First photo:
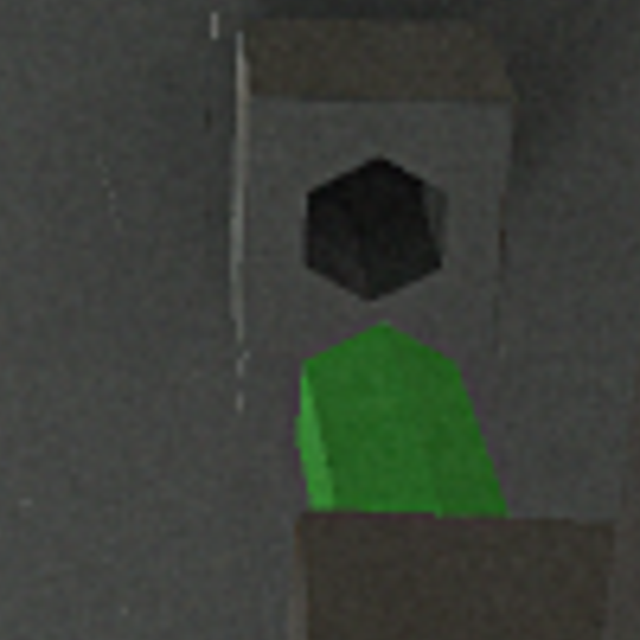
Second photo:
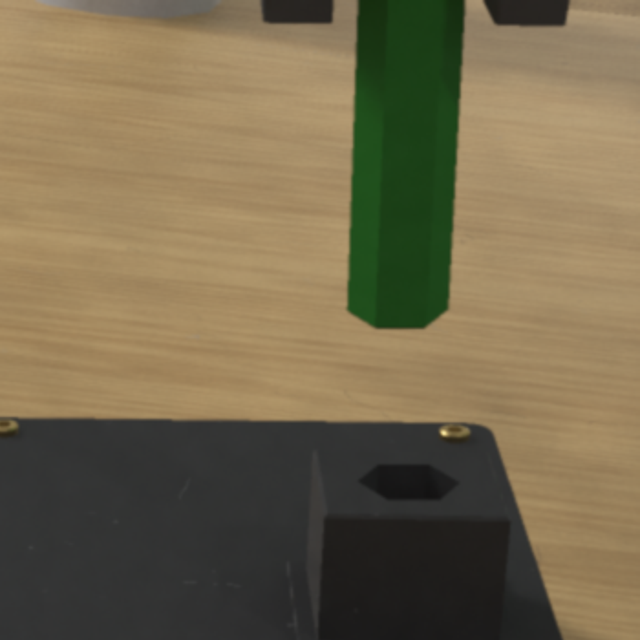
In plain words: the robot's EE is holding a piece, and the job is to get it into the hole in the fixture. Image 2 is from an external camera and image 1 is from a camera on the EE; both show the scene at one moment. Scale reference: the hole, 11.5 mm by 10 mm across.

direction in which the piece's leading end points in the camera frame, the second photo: [0.07, 0.88, 0.46]
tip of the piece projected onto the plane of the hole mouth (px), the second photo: (386,475)
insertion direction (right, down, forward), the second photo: [0.04, 0.91, 0.42]
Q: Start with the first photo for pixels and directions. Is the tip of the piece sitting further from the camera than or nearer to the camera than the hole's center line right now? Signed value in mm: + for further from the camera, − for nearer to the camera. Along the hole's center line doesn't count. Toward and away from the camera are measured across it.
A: 1.8
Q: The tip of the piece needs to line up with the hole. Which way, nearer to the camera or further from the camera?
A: nearer
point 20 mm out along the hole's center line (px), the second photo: (420,318)
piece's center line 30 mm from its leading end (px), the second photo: (409,53)
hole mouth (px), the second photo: (408,481)
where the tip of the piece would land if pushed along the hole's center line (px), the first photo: (348,259)
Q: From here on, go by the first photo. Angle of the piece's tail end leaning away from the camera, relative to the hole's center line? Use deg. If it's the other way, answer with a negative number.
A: 2
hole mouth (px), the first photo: (375,230)
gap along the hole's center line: 19.9 mm
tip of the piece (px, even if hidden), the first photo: (375,397)
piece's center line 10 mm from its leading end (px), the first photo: (399,485)
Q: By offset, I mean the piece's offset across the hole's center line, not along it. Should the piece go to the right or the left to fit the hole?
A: It should go to the right.
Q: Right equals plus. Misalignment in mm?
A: -2.3 mm
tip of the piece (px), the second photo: (397,313)
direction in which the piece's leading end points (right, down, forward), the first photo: [-0.08, -0.35, 0.93]
